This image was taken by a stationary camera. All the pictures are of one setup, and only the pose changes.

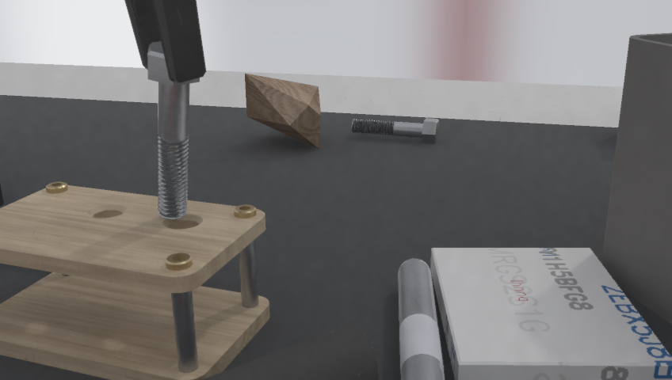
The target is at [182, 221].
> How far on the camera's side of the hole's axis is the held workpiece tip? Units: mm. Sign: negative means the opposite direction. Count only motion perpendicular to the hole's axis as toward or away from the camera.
-3.2

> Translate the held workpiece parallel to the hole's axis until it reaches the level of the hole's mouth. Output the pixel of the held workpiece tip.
[172, 218]

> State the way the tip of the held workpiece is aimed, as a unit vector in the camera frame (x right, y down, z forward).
[-0.12, 0.87, 0.49]

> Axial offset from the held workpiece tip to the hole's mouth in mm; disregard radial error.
1.6 mm

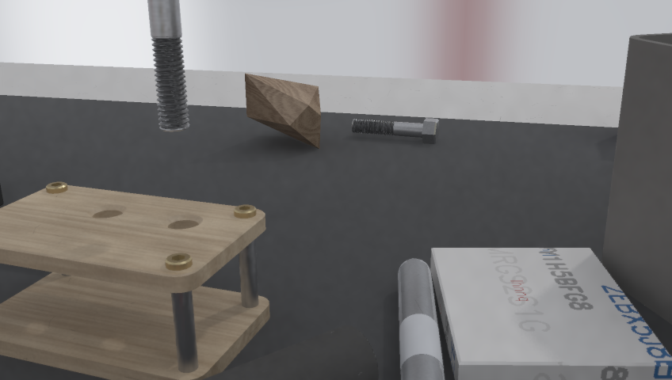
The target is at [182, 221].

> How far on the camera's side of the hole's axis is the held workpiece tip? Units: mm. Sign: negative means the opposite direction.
0.0

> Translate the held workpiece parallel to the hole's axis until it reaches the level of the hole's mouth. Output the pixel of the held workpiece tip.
[182, 221]

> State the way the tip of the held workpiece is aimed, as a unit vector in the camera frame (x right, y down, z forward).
[0.01, 0.94, 0.33]

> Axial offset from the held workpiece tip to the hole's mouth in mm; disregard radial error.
26.5 mm

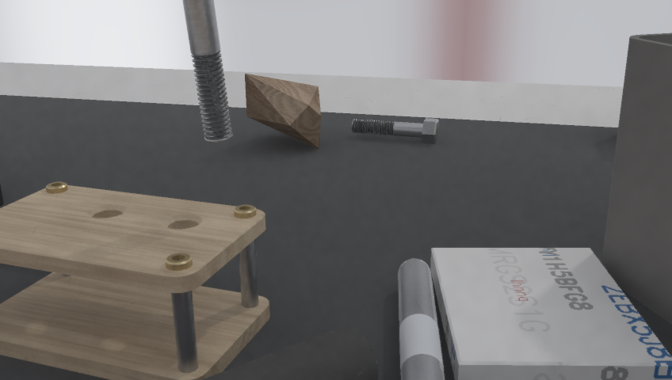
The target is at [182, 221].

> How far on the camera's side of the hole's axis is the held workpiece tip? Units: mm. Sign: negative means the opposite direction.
-4.3

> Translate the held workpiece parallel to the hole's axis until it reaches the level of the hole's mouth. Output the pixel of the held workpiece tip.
[223, 212]

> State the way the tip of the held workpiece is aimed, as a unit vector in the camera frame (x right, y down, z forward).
[0.07, 0.91, 0.41]

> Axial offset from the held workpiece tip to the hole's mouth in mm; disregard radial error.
22.0 mm

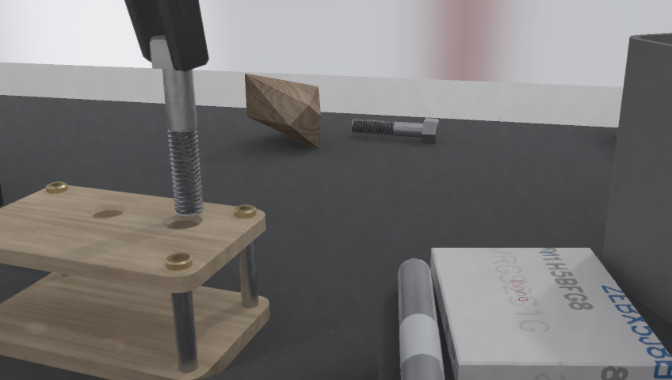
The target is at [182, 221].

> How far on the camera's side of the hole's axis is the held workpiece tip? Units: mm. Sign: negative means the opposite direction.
-0.8

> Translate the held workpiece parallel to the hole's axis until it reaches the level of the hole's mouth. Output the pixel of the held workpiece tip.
[190, 219]

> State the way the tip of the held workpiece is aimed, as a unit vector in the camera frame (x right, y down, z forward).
[0.01, 0.94, 0.33]

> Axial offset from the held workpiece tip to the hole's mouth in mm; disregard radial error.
2.3 mm

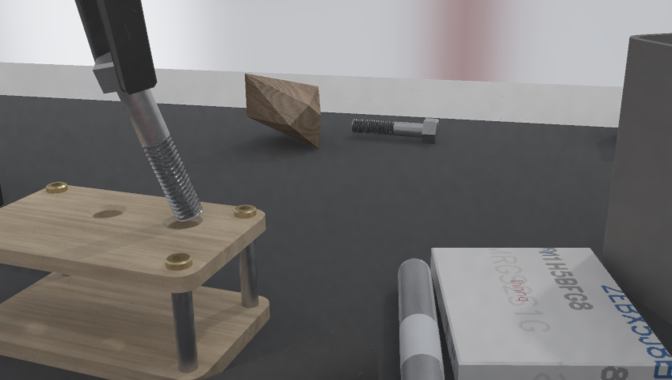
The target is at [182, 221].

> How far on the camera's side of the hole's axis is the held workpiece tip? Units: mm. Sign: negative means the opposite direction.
-0.1

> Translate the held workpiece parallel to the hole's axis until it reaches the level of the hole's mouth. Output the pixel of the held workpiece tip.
[190, 220]

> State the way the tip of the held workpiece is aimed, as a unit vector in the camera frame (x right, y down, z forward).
[0.27, 0.83, 0.48]

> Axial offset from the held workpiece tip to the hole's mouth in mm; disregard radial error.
1.9 mm

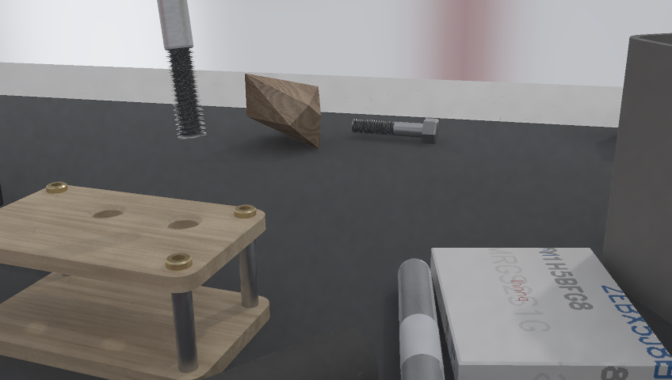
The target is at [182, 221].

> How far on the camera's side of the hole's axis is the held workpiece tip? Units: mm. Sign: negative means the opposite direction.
-3.9

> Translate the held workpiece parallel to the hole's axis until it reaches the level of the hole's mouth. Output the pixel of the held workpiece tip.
[198, 215]

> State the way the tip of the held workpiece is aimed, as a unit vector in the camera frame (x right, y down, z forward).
[0.11, 0.98, 0.18]

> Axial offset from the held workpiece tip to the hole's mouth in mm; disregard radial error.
22.7 mm

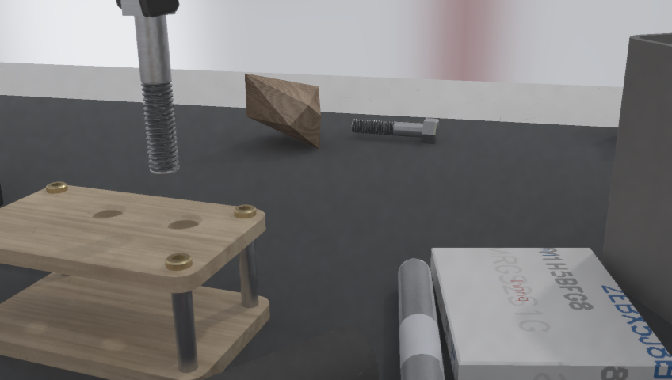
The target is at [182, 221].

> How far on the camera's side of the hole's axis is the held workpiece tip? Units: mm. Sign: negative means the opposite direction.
1.3

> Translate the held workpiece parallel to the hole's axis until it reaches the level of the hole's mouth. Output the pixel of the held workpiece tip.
[169, 224]

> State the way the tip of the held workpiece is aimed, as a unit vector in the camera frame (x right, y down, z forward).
[0.01, 0.94, 0.33]

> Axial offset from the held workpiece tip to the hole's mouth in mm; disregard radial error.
15.6 mm

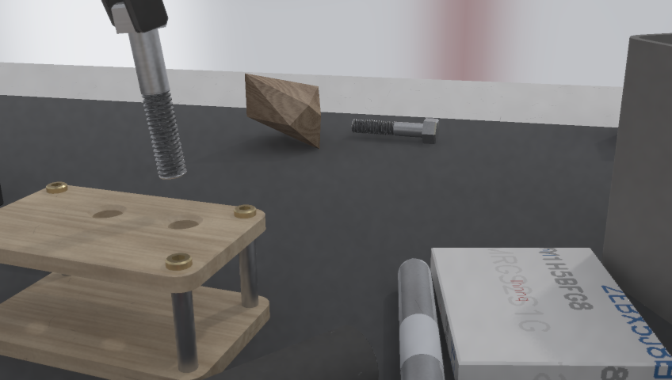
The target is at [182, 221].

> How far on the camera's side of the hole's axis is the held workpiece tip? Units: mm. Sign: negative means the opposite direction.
-8.1

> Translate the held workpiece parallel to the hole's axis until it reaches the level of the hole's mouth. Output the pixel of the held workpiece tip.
[176, 211]

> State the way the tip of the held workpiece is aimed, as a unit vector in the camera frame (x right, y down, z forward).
[0.12, 0.93, 0.34]

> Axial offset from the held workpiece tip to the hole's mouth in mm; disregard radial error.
11.1 mm
